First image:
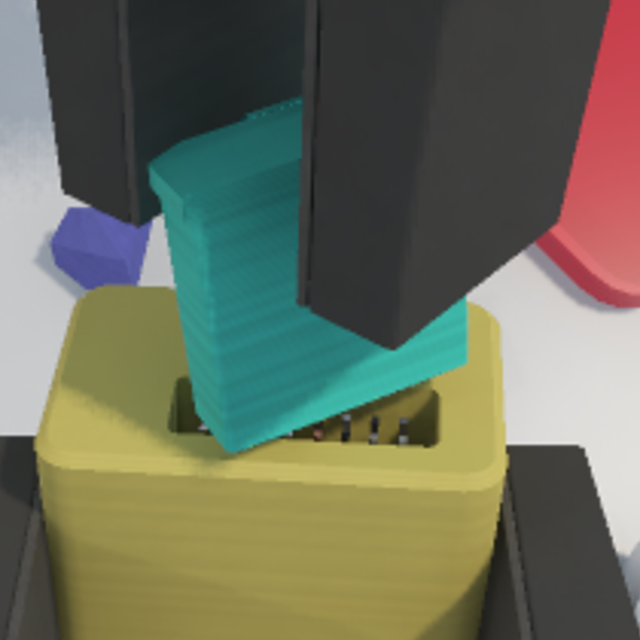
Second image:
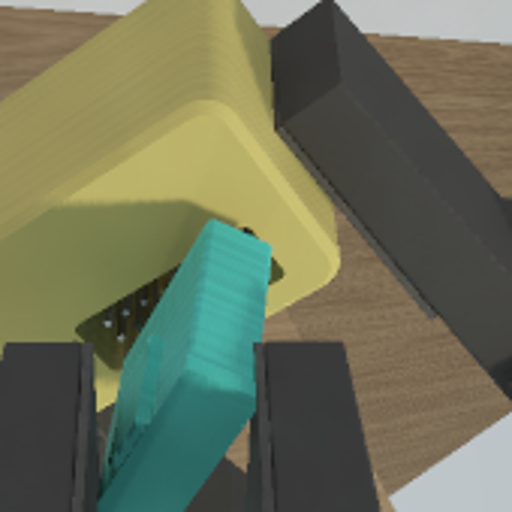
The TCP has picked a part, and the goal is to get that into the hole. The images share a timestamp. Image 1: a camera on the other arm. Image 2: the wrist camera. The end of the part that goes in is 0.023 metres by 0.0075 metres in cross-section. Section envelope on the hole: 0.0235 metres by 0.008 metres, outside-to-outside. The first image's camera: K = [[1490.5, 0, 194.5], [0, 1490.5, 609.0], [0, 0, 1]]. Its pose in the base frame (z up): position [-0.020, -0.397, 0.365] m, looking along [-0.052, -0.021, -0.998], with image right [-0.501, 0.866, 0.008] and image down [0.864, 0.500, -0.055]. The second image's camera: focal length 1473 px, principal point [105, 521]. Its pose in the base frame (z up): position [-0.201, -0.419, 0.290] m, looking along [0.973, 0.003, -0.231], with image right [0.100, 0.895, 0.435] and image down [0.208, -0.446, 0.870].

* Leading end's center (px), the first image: [332, 388]
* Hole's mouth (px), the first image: [304, 410]
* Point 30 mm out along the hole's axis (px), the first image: [317, 89]
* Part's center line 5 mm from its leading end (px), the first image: [327, 340]
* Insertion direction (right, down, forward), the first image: [0.02, 0.69, 0.73]
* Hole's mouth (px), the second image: [177, 302]
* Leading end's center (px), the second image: [194, 306]
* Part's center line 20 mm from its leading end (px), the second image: [174, 434]
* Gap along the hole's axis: 2.6 mm
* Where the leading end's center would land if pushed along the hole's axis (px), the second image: [194, 292]
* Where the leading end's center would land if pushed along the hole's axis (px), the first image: [330, 412]

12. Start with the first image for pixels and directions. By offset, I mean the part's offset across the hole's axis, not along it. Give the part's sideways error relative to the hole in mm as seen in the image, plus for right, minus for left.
+2.3 mm

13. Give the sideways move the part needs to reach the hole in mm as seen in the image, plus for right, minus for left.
-2.3 mm

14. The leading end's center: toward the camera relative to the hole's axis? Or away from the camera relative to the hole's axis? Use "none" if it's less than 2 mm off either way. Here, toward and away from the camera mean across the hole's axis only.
none

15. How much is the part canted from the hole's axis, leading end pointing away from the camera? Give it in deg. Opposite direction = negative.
-2

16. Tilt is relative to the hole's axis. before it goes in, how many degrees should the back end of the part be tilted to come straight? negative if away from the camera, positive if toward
+2°

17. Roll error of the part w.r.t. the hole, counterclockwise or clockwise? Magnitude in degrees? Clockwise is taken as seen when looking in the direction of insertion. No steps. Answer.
Counterclockwise, 30°

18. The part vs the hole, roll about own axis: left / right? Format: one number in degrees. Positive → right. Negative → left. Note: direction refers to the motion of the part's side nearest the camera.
30

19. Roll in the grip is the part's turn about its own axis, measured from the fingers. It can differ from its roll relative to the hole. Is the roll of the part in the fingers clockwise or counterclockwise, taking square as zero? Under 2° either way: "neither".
Clockwise

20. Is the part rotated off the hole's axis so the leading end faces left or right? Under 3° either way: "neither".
Right

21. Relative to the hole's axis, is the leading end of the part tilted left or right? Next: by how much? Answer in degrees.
Right, 7°

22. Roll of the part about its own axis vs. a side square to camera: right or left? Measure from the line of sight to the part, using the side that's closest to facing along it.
Right

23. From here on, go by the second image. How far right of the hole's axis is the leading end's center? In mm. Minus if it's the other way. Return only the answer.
1.9

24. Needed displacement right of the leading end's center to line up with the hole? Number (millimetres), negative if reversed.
-1.9

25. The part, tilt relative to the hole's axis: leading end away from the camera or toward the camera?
Toward
